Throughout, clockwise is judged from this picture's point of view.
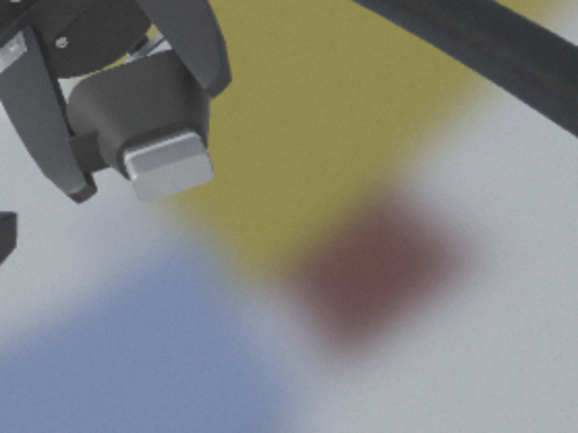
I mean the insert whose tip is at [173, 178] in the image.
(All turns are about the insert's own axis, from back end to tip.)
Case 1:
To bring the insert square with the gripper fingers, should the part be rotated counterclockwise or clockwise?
Counterclockwise
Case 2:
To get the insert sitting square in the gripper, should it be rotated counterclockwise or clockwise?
Counterclockwise
